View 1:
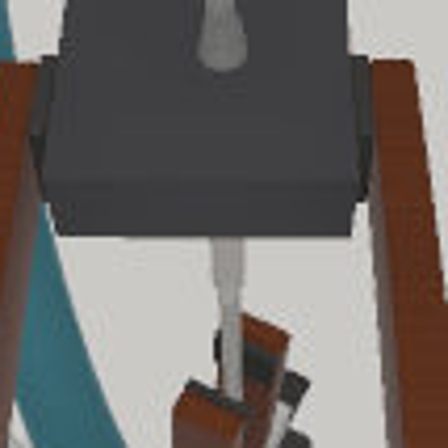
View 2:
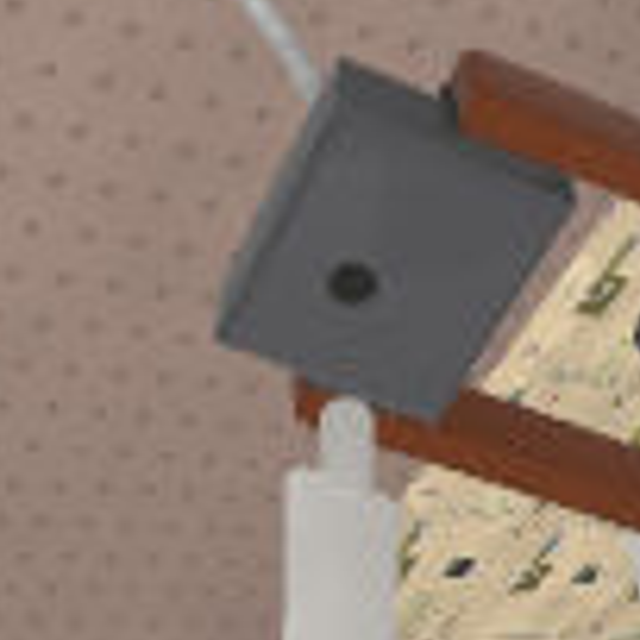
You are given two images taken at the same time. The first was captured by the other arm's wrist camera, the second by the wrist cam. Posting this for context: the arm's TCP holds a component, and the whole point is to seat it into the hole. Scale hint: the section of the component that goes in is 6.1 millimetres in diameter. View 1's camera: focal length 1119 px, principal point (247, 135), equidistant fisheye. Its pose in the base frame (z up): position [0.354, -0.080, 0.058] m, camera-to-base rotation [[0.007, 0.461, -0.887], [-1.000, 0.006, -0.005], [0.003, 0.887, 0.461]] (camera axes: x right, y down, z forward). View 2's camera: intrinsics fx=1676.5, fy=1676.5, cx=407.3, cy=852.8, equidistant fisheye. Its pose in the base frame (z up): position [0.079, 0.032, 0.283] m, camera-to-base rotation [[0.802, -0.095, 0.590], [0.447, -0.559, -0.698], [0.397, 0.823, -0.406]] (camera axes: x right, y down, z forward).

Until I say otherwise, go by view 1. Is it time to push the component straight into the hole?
Yes. It's lined up and straight, so slide it straight in.

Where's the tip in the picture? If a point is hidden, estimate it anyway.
(227, 228)

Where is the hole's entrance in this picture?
(224, 122)

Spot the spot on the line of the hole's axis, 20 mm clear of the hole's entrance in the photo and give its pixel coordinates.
(226, 196)

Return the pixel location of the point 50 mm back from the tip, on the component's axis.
(231, 355)

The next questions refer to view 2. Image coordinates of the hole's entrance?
(352, 284)

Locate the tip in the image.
(346, 416)

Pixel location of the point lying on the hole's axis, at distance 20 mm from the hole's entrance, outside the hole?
(348, 370)

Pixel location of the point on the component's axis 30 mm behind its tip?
(341, 587)

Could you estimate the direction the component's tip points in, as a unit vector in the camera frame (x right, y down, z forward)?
[-0.01, -0.78, 0.62]

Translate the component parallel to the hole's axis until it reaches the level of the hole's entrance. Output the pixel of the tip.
(353, 284)

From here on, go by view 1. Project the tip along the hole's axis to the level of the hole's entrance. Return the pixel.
(224, 122)

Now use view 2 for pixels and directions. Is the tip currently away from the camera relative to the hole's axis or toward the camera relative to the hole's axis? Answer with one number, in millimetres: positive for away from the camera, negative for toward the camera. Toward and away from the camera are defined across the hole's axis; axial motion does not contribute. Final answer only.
-0.1
